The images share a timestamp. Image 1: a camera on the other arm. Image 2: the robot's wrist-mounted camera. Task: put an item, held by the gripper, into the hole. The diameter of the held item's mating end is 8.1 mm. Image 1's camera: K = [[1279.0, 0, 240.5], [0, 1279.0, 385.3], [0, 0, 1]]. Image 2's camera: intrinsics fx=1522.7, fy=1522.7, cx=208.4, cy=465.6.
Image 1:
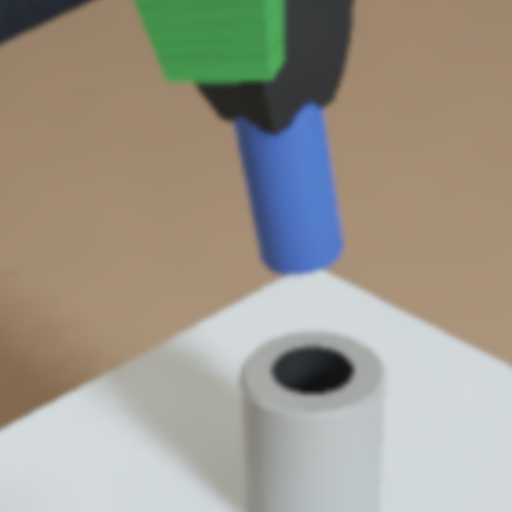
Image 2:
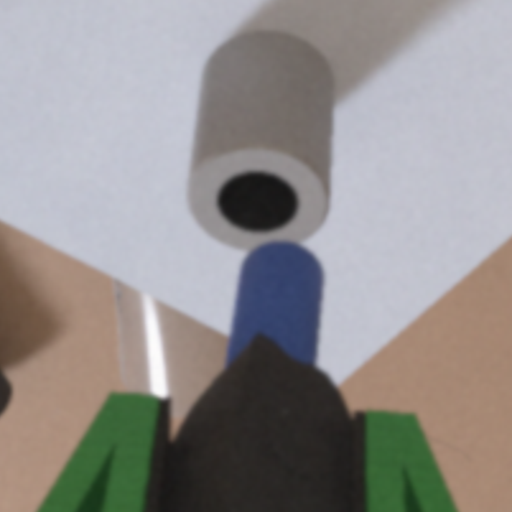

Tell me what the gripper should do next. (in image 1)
Swing the item's rear end 8° to the right, pivoting on its leading end. Shift the item 1.0 mm to the right and 3.2 mm nearer to the camera. Then guide it straight in.
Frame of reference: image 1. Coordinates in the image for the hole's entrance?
[312, 369]
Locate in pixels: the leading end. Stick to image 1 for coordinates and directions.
[302, 254]
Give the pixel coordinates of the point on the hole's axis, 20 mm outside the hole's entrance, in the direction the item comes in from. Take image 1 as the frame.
[312, 192]
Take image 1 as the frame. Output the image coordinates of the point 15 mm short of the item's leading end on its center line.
[277, 112]
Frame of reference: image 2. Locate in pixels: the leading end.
[282, 273]
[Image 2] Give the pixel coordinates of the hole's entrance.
[257, 202]
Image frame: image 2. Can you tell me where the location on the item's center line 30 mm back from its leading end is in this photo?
[254, 495]
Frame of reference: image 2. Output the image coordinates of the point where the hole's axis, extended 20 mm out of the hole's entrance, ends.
[245, 349]
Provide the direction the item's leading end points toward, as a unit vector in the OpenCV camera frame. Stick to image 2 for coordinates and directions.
[0.11, -0.69, 0.72]
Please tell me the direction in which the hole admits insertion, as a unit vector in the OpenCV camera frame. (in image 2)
[0.08, -0.79, 0.61]
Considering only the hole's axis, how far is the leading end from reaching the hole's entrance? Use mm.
11.5 mm
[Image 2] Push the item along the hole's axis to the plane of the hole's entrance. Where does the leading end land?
[287, 192]
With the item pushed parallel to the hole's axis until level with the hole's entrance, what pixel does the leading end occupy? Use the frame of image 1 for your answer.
[302, 351]
